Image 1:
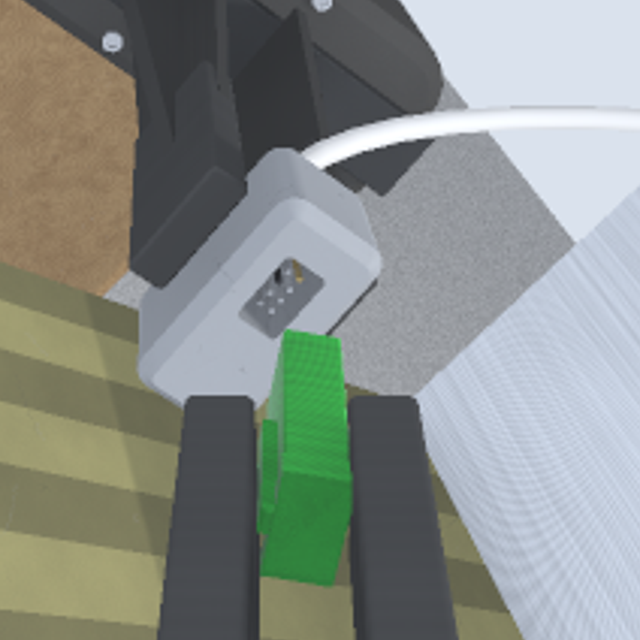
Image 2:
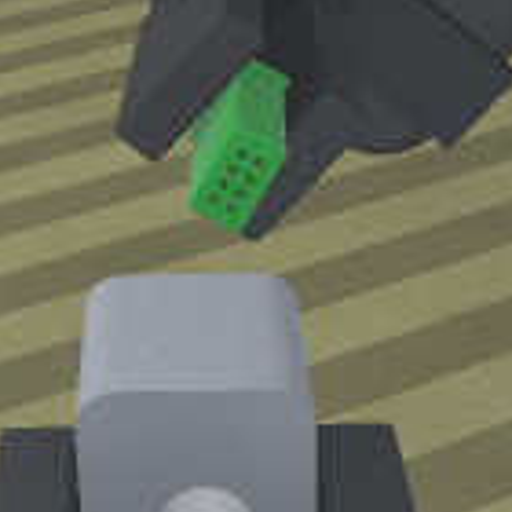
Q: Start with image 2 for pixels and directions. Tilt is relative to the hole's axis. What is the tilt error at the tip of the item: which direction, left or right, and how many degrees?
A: Left, 3°
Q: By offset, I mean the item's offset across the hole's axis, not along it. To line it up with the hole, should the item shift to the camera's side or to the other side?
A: the other side
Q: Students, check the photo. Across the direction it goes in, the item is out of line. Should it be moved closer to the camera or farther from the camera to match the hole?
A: Farther
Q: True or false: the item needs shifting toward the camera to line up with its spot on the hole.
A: False
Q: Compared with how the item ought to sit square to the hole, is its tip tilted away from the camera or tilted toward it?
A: Toward it
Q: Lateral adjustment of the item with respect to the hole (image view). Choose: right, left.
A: Left
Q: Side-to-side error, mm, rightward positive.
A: 5.0 mm
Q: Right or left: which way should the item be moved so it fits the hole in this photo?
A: left
